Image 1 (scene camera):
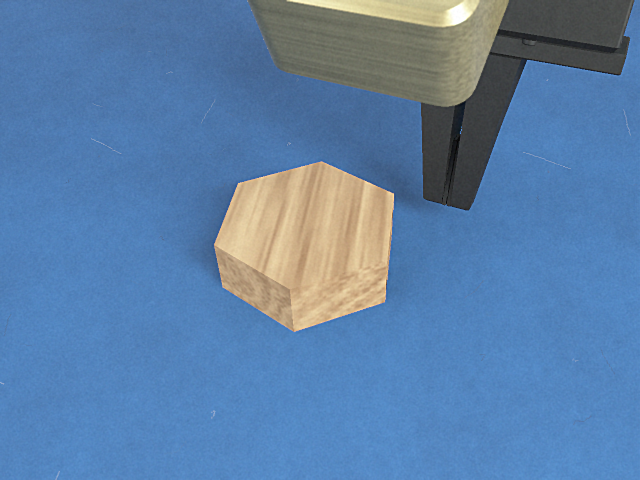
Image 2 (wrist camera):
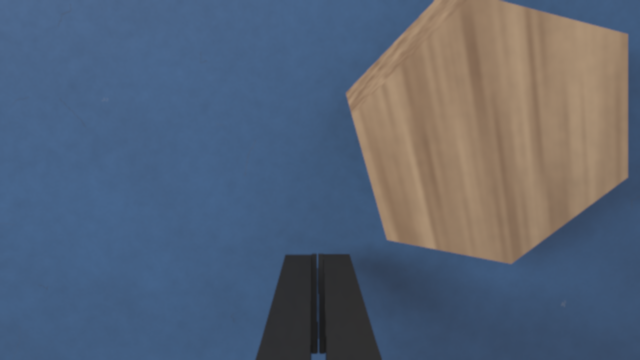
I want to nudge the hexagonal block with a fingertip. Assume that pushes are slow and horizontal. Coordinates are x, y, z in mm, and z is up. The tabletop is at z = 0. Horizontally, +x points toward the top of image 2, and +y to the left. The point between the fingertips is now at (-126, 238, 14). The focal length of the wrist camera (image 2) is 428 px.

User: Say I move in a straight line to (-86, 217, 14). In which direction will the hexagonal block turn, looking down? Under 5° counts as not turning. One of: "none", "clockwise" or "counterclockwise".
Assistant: clockwise

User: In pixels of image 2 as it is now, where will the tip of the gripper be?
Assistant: (402, 119)

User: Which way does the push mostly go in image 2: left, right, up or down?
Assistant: up

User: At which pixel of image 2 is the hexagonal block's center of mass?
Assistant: (478, 132)

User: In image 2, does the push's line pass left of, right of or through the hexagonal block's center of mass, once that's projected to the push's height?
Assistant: Left of it

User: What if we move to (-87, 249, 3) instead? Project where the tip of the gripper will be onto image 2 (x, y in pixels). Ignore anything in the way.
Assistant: (274, 112)

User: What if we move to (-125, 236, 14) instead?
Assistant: (324, 256)
